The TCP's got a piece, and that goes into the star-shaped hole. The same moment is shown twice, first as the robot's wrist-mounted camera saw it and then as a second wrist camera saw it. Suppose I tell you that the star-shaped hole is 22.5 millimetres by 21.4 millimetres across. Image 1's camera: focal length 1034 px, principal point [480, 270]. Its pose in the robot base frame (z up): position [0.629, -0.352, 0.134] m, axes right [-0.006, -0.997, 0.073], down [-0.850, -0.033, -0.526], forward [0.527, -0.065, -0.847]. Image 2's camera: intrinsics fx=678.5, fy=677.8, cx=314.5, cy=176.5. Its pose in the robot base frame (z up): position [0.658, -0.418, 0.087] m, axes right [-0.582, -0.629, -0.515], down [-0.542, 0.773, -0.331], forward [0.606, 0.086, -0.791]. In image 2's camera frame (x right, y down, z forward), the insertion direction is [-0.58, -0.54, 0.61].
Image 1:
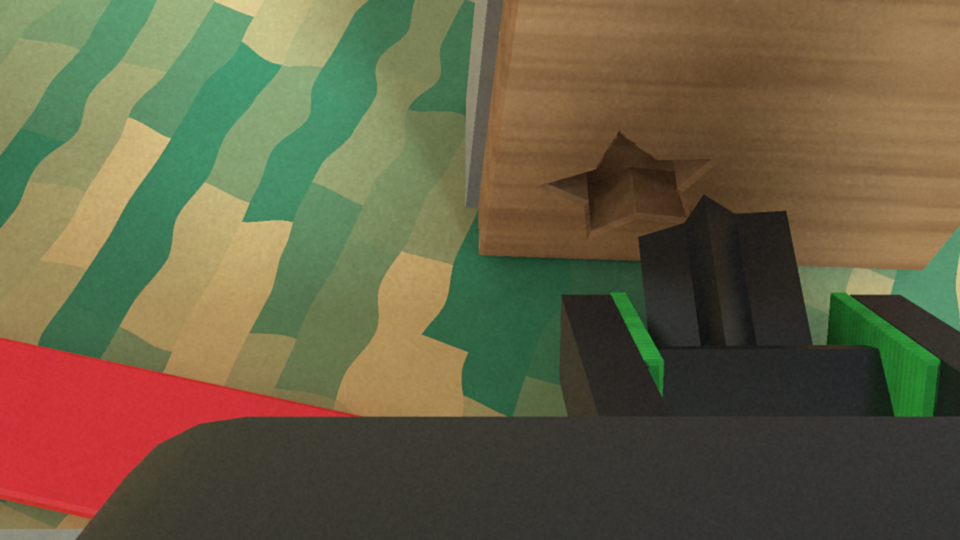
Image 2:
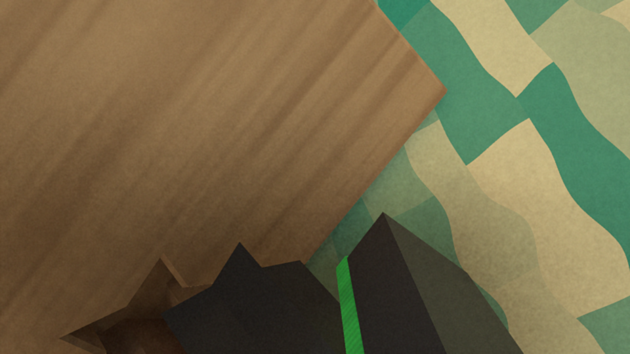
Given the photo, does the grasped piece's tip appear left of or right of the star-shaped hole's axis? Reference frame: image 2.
right
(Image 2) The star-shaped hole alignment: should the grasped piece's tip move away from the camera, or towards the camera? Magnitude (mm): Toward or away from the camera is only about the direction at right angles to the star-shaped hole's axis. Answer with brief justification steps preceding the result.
Image 2: tip at [232, 303], star-shaped hole at [154, 328]
Image 1: tip at [713, 236], star-shaped hole at [631, 190]
Let g be the gap along the axis, d the offset away from image 2's camera, and s the offset to the right in image 2
s ≈ 9.6 mm
In image 2 it looks 2.8 mm out along the axis: 0.81 g + 0.59 d - 0.04 s = 2.8
In image 1 it looks 10.3 mm across the axis (right is positive): -0.64 d + 0.77 s = 10.3
Solving: g = 7.2 mm, d = -4.5 mm
Answer: 4.5 mm away
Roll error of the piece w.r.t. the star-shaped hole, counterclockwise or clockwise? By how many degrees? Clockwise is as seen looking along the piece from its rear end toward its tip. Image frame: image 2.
4° counterclockwise
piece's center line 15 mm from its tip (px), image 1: [728, 334]
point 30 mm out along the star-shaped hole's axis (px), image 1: [651, 388]
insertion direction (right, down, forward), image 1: [-0.01, -0.85, 0.53]
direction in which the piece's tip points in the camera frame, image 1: [-0.01, -0.85, 0.53]
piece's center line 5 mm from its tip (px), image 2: [253, 330]
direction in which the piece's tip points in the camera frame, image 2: [-0.58, -0.54, 0.61]
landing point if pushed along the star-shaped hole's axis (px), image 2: [204, 266]
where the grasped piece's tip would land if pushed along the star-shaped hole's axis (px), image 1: [707, 193]
